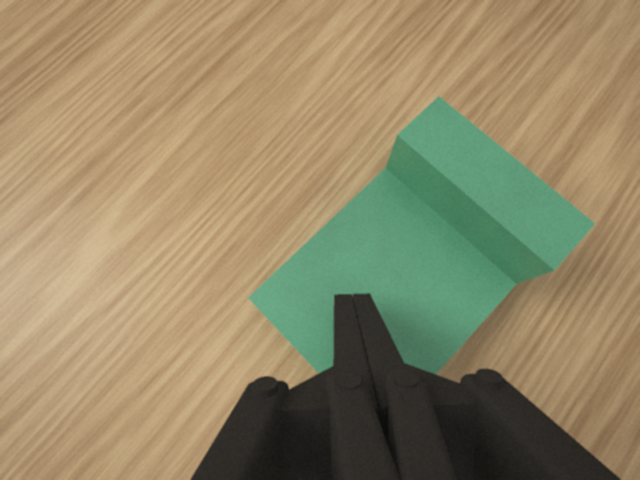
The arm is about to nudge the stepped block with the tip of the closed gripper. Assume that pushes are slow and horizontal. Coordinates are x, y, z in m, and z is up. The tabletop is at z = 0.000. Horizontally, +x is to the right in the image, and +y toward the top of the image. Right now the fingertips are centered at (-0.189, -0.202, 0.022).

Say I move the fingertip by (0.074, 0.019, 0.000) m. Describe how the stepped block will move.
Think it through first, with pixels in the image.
The push goes from (352, 319) to (585, 259).
In the image, it goes mostly right.
The center of mass is at (420, 251). Projected to the push's height, it's at (428, 243).
The push's line passes below the center of mass.
Pushing right, below the center of mass, turns it counterclockwise.
Answer: It slides, and turns counterclockwise by about 15° (seen from above).

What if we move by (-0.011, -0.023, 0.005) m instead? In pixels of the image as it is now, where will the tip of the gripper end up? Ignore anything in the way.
(314, 400)

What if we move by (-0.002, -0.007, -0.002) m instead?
(346, 344)

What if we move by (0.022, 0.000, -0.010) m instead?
(419, 321)
